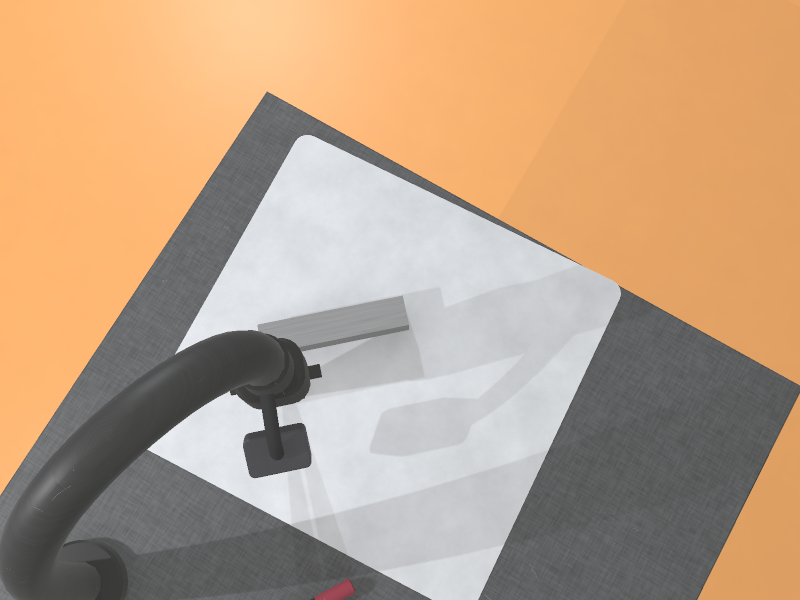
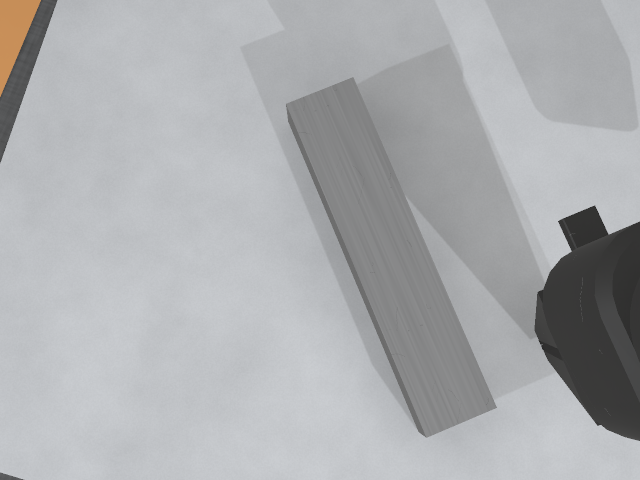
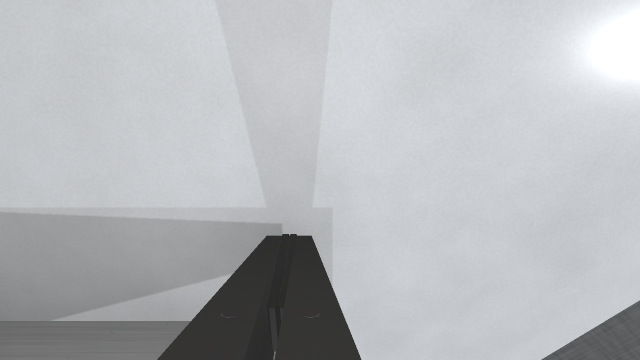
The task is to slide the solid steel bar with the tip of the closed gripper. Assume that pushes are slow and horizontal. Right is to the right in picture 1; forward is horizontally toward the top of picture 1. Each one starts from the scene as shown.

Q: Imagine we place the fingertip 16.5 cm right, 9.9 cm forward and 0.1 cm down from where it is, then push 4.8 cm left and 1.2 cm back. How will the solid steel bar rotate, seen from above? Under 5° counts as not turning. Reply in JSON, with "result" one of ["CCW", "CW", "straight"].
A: {"result": "straight"}

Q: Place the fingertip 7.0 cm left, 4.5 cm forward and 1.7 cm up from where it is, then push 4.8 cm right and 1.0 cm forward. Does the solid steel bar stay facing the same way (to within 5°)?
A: Yes

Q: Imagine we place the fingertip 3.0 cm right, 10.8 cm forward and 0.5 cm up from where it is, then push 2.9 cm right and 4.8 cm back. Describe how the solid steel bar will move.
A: It slides along with almost no turn.

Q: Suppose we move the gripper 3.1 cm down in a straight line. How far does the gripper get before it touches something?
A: About 0.9 cm

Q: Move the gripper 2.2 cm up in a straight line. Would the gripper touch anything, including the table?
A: No
